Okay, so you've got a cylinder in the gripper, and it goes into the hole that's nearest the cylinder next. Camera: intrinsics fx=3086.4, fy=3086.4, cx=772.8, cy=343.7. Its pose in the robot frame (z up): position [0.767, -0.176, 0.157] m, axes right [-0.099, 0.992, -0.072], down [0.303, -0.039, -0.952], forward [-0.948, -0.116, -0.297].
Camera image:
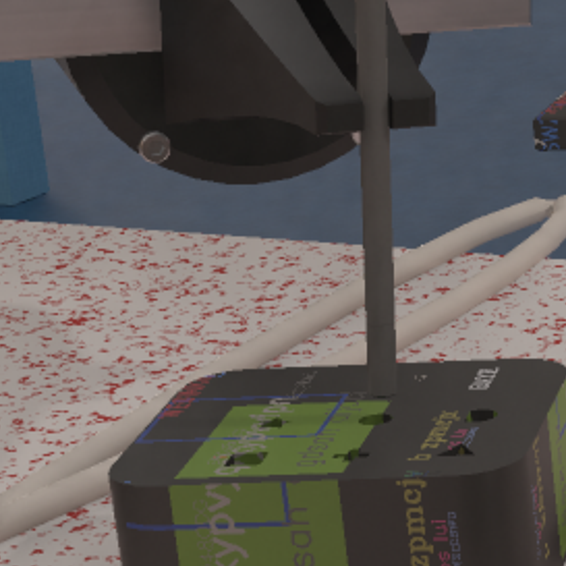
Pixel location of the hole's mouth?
(375, 419)
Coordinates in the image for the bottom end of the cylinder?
(382, 393)
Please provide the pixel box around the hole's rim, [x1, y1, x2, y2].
[358, 413, 392, 425]
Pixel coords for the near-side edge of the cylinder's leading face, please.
(383, 398)
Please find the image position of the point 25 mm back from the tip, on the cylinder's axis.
(377, 220)
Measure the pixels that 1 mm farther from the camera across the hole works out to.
2.2
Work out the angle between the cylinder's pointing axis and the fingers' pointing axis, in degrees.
90.0
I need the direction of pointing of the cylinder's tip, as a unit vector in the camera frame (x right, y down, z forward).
[-0.01, 0.95, 0.30]
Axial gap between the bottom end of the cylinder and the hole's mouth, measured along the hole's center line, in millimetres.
3.6 mm
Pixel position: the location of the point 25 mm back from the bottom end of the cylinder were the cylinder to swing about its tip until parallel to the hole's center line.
(362, 220)
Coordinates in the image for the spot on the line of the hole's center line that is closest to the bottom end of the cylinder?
(372, 395)
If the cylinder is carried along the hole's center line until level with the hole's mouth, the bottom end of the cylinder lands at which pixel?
(385, 417)
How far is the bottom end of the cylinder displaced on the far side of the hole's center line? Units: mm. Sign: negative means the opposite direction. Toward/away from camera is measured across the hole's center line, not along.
0.2
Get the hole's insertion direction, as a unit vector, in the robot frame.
[0.00, 0.00, -1.00]
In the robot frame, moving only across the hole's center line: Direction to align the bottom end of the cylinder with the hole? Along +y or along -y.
-y
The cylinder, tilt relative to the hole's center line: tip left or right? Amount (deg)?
4.5° left
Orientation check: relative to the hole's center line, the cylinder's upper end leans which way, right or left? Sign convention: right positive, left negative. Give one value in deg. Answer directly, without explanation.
4.5
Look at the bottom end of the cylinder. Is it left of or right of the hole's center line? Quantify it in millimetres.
1.4 mm right
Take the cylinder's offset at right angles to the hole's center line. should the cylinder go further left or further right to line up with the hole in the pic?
further left
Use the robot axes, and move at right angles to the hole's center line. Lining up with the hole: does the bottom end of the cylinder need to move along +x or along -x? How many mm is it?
0.5 mm +x
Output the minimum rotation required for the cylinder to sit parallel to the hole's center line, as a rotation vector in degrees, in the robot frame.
[5, 0, 0]
